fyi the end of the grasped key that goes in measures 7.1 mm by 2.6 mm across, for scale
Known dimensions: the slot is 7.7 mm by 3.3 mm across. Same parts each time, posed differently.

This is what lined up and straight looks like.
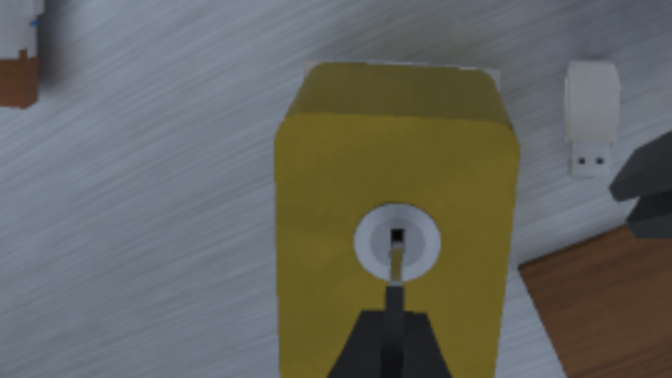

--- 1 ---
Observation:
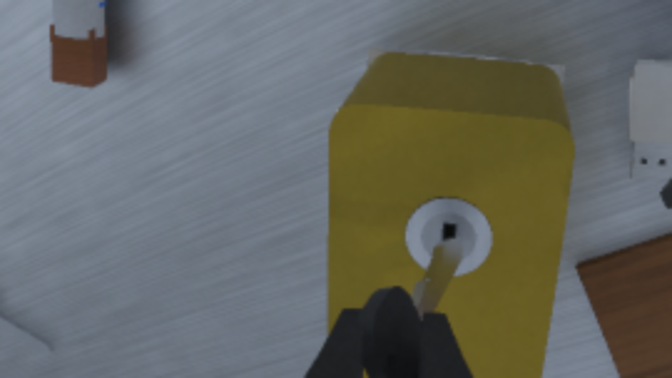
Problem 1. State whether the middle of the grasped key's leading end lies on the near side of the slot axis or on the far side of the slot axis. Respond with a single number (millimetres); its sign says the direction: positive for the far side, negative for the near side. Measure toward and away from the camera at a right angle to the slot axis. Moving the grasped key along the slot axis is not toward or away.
-1.0
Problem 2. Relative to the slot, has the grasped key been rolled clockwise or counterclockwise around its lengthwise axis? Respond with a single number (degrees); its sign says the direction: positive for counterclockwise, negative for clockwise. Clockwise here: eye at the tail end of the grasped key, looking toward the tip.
24
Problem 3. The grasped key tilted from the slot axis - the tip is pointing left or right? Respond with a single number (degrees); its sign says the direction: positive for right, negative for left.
11
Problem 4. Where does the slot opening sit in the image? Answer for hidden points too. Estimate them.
(448, 238)
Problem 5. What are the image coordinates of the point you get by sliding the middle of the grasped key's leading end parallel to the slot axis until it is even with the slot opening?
(456, 235)
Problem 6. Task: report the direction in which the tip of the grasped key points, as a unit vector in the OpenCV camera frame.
[0.33, -0.45, 0.83]
